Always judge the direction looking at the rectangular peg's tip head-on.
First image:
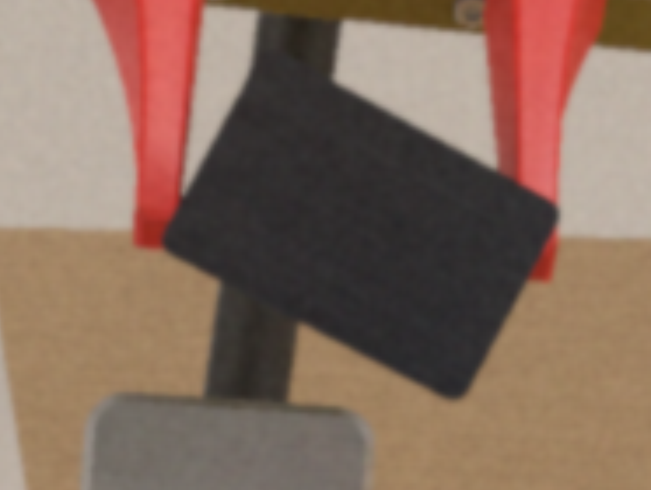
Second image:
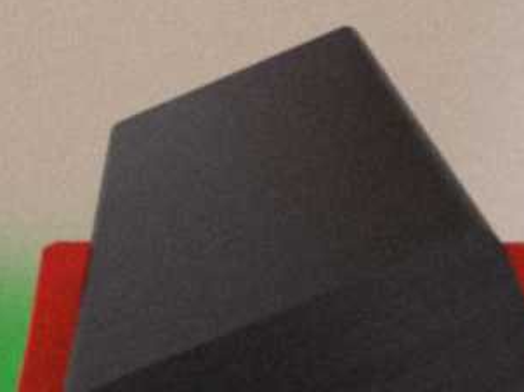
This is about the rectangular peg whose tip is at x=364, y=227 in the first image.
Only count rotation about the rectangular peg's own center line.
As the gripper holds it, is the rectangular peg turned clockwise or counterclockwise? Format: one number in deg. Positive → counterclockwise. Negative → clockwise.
-23
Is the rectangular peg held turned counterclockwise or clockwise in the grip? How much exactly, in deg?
clockwise, 23°
